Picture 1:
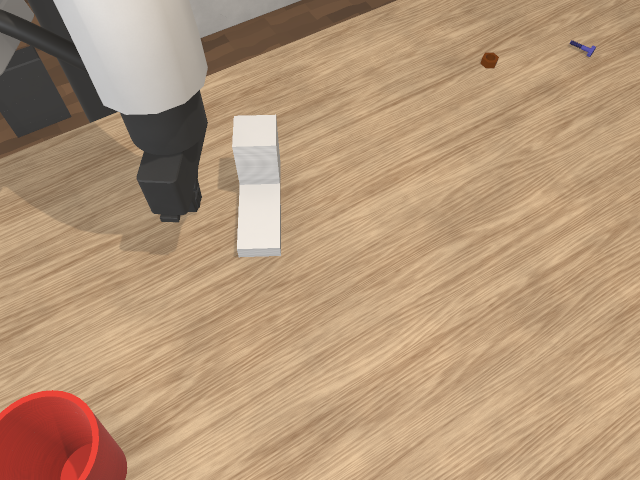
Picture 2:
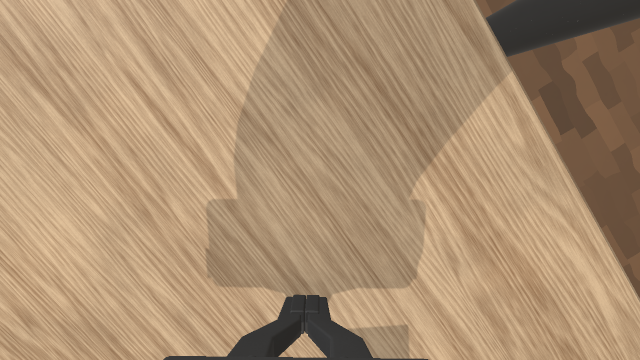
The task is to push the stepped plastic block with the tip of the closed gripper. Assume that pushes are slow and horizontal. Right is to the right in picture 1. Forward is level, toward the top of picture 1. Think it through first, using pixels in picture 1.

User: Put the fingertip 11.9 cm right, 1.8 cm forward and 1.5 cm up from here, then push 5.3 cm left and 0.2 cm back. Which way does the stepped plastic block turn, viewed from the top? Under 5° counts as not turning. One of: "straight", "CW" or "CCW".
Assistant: Center of mass: (258, 173)
Path: (325, 175) to (266, 177)
The line of the push goes through the center of mass.
That leaves almost no lever to turn it.
Answer: straight
